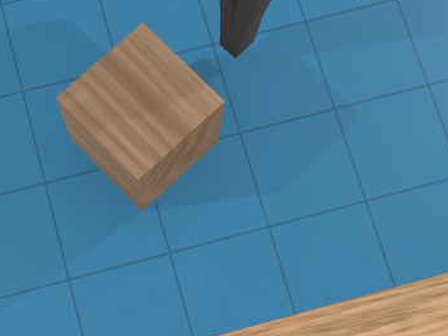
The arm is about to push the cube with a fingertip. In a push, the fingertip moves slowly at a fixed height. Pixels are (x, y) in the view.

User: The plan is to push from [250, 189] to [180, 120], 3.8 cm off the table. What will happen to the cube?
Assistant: It slides, and turns counterclockwise by about 10° (seen from above).
